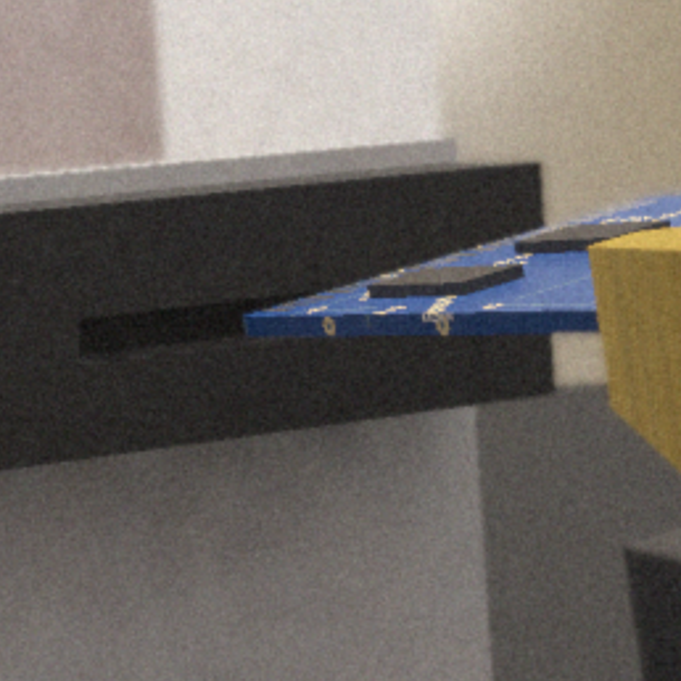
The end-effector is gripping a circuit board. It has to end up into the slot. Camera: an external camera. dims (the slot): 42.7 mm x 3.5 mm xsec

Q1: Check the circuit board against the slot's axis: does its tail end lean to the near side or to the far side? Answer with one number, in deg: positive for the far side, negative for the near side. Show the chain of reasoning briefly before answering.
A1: If it were straight, the circuit board would be seen about 37° from end-on
It's seen about 36° from end-on
Its tail end leans 37 - 36 = 1° to the near side, so its leading end points to the far side
Answer: -1

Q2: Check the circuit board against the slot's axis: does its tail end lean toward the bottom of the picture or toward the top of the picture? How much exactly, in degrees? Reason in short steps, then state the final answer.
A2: Leading end at (453, 264)
10 mm back along its center line: (530, 261)
If it were straight, that would be at (532, 266)
The difference has a component of 5.5 px toward the top of the picture
At about 12.98 px/mm, that's 5.5 / 12.98 = 0.4 mm
Its tail end leans asin(0.4 / 10) = 2° that way, so its leading end points toward the bottom of the picture
Answer: up, 2 degrees

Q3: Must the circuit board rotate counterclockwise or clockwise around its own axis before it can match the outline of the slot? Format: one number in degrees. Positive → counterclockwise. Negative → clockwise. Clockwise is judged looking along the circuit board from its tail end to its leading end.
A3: -8

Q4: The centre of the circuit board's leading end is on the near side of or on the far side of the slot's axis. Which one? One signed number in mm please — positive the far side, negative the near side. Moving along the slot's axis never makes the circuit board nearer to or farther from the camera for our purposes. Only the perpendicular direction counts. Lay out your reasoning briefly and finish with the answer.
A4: Leading end at (453, 264), slot at (297, 316)
Gap along the axis ≈ 19.1 mm
Pushed straight in, it lands at (316, 260)
Its miss has a component of 16.2 px to the far side
Scale that way ≈ 9.79 px/mm
Offset = 16.2 / 9.79 = 1.7 mm
Answer: 1.7

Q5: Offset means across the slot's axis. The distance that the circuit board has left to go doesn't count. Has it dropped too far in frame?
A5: No

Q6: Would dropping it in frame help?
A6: Yes
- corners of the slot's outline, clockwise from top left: (79, 320), (498, 272), (500, 312), (82, 363)
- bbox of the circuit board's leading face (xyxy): [242, 197, 650, 336]
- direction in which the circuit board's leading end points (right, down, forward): [-0.45, 0.04, 0.89]
